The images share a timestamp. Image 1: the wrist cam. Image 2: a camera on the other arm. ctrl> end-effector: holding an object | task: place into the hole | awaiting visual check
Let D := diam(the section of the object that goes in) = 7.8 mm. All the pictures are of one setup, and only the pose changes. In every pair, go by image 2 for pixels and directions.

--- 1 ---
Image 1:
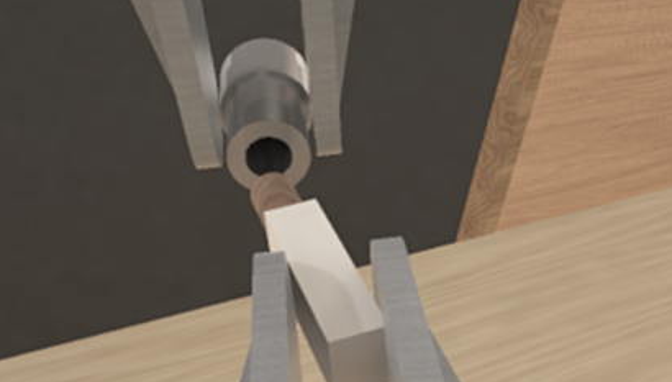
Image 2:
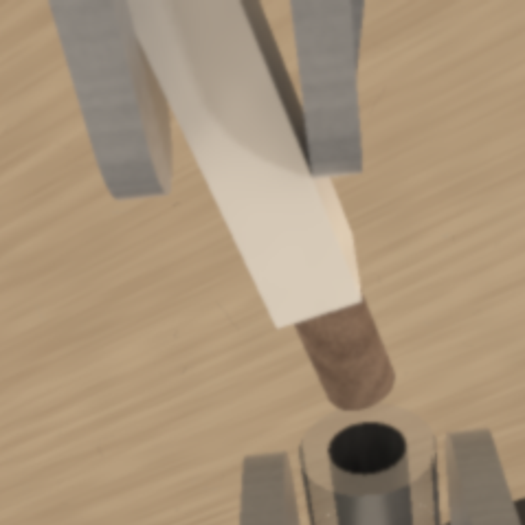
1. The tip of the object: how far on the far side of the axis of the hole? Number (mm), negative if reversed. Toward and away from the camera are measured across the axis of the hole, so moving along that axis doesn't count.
3.4
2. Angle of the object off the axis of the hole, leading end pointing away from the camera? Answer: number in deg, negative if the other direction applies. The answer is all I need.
0
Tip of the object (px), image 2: (362, 387)
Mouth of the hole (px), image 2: (367, 447)
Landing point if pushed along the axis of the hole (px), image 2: (366, 427)
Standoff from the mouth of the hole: 5.8 mm

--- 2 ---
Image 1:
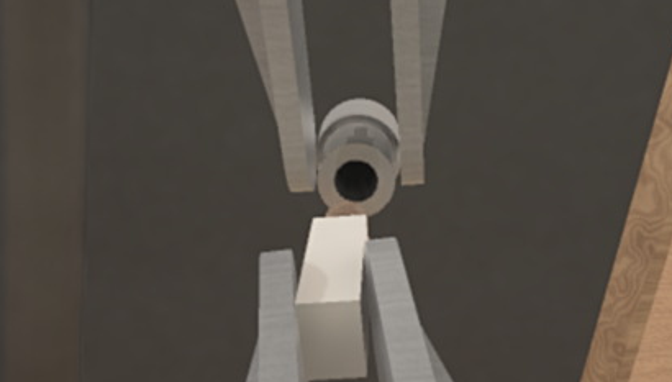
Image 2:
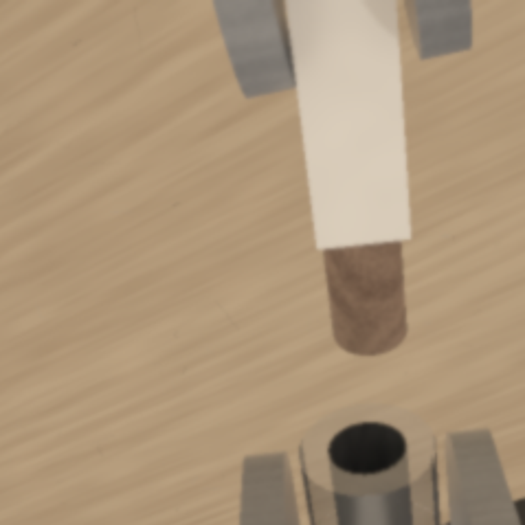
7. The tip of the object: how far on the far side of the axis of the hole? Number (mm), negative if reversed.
3.3
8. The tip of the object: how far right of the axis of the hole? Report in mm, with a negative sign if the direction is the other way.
1.6
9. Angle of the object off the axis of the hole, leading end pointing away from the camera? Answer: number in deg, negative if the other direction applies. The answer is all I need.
0
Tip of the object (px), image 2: (370, 333)
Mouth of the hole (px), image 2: (367, 447)
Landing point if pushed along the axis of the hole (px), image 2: (379, 426)
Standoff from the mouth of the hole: 12.9 mm

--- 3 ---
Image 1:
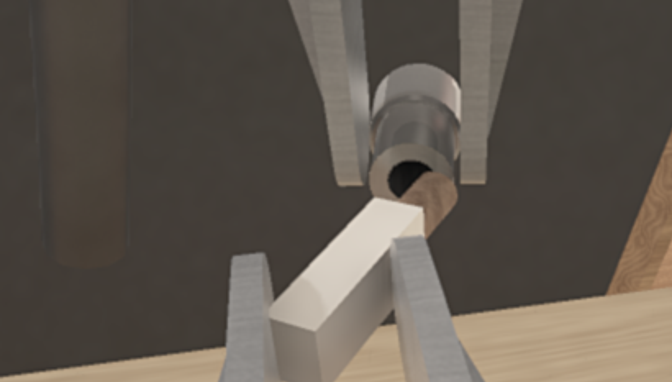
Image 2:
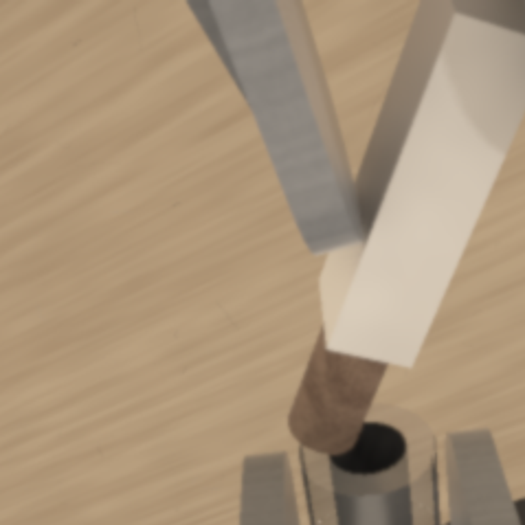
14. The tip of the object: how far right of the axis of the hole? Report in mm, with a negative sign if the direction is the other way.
-4.8
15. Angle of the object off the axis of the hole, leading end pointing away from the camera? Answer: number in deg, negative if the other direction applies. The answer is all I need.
0
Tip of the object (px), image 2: (320, 431)
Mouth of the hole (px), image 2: (367, 447)
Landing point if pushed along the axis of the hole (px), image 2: (323, 450)
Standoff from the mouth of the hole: 2.8 mm

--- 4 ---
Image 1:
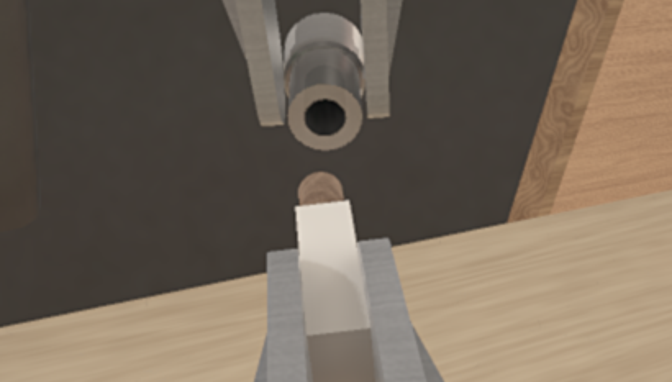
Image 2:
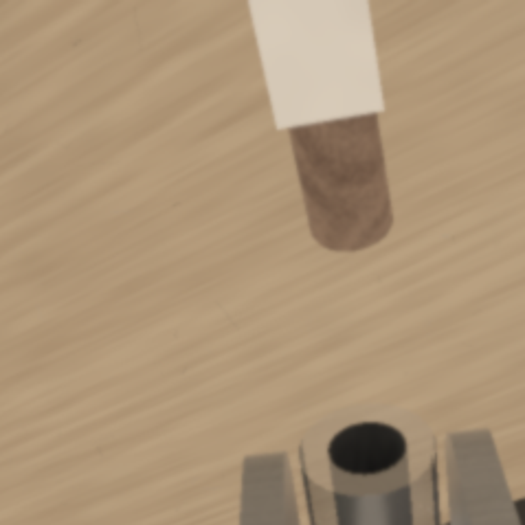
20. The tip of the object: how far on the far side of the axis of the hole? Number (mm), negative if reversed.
-1.5
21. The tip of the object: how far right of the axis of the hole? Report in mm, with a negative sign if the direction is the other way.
0.9
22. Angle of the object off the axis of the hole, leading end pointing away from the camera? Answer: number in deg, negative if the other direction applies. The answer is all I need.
4
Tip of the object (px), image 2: (352, 226)
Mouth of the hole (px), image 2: (367, 447)
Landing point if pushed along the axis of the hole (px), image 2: (375, 456)
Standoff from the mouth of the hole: 29.0 mm

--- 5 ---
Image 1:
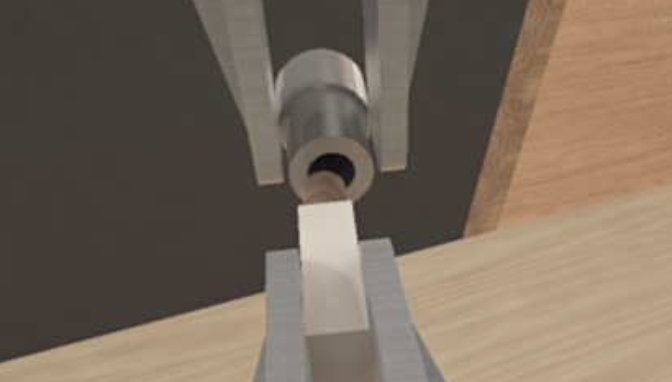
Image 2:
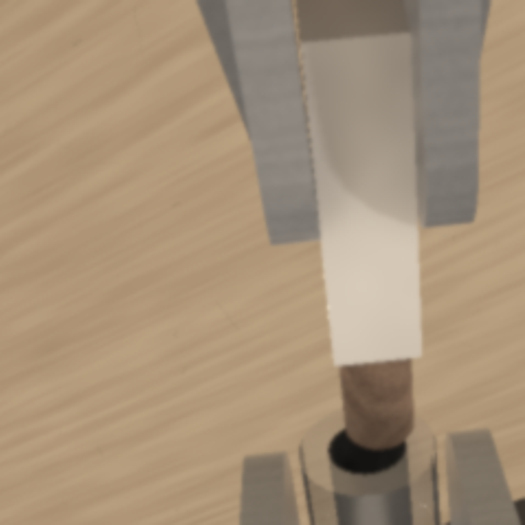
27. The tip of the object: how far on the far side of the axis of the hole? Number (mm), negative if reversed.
3.1
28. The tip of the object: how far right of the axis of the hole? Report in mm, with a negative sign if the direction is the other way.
1.7
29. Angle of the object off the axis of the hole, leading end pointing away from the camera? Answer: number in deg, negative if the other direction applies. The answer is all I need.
4
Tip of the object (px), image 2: (379, 425)
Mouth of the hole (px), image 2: (367, 447)
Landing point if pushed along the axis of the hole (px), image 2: (380, 428)
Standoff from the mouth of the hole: 0.4 mm
